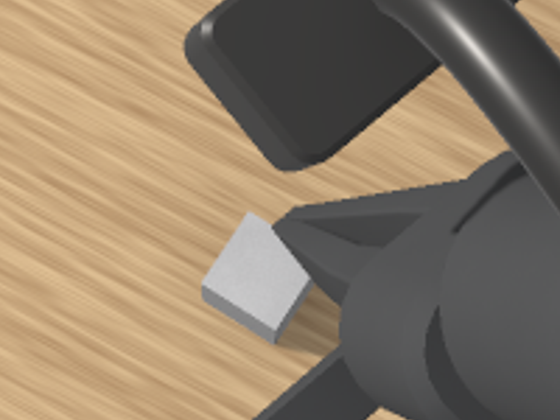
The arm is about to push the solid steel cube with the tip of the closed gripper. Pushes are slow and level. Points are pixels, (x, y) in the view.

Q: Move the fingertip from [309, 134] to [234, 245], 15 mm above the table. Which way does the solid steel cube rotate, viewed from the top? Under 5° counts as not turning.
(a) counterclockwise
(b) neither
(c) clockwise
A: a
